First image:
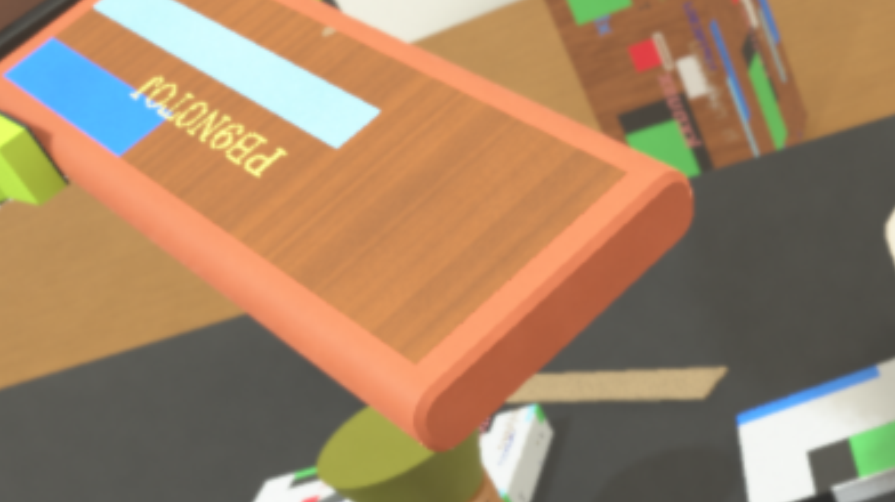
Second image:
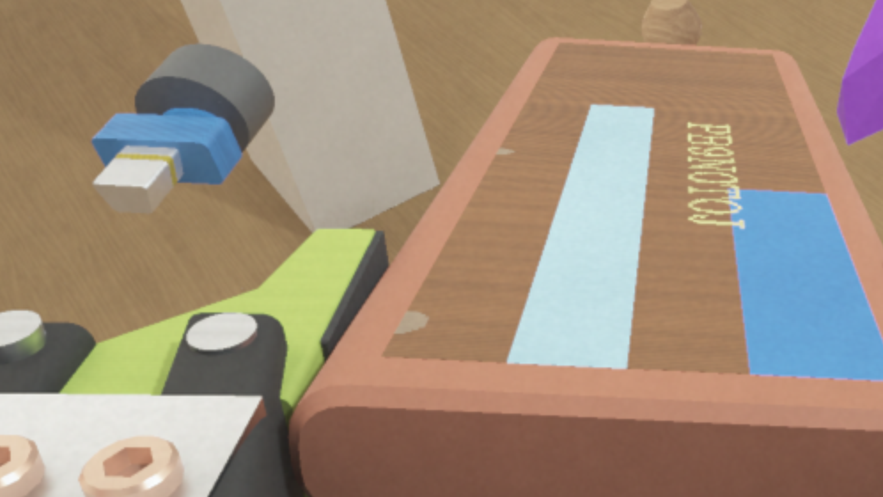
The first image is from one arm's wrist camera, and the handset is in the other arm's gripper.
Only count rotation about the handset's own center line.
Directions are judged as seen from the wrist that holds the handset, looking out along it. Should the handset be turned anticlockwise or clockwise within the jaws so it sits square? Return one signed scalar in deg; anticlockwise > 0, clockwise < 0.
2.4
